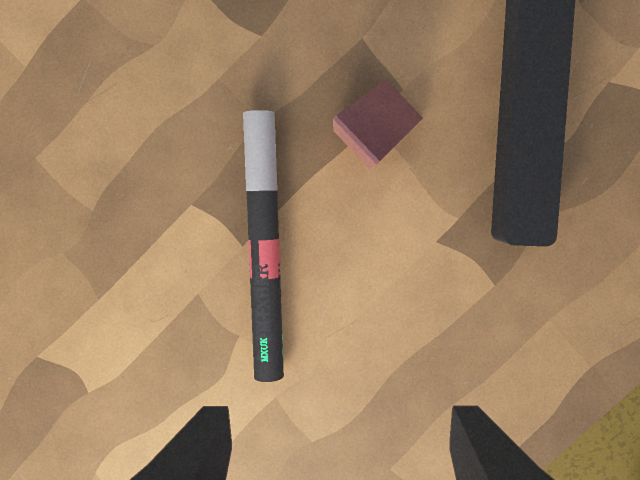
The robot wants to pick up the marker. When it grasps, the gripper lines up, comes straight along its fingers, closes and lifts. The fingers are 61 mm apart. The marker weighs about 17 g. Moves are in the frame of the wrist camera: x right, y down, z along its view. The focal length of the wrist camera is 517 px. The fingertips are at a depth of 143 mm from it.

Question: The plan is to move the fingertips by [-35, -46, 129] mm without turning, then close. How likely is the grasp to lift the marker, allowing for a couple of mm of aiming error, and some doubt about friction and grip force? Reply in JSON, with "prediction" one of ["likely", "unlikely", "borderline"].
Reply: {"prediction": "likely"}
